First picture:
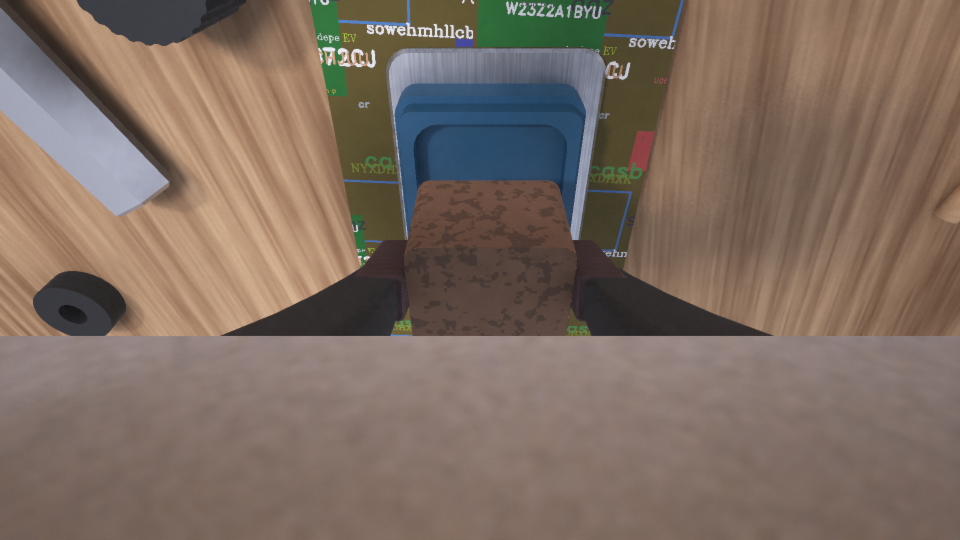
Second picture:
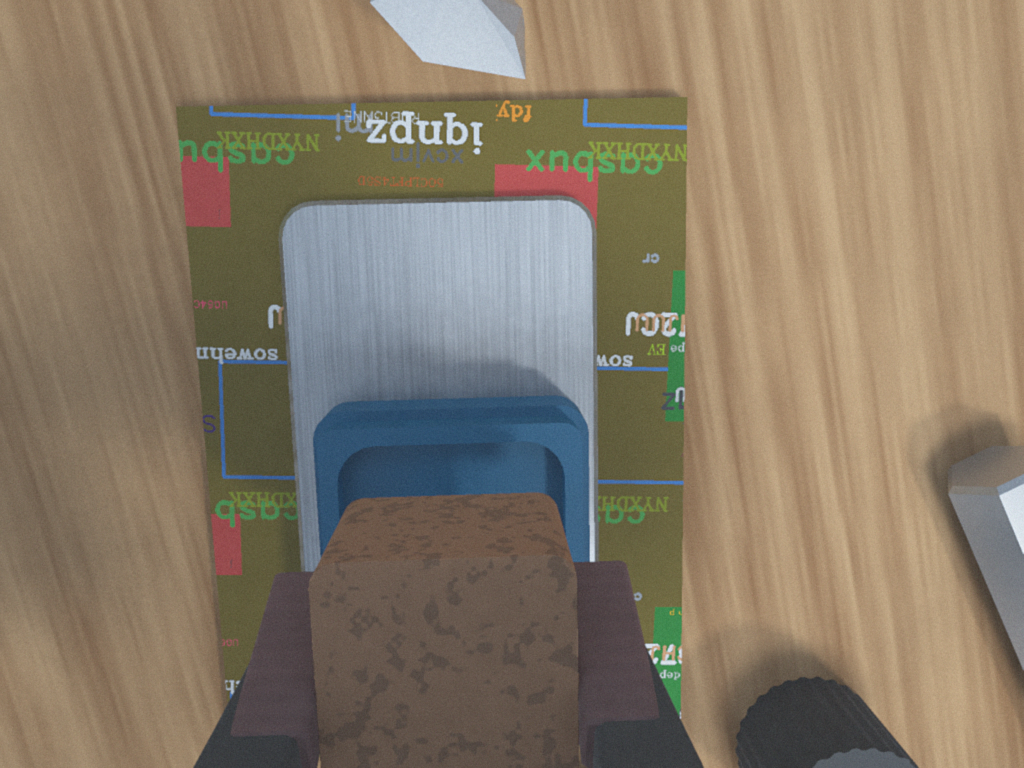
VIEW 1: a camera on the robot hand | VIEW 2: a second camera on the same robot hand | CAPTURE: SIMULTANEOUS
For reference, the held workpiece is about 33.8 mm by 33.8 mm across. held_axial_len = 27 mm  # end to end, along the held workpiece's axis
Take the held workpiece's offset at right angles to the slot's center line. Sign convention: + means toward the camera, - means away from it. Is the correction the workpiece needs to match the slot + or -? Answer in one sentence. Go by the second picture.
The correction is -.
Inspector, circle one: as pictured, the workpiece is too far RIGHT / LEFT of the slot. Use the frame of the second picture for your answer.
Right
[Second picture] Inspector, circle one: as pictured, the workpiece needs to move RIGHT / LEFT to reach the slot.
Left
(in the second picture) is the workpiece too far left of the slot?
no
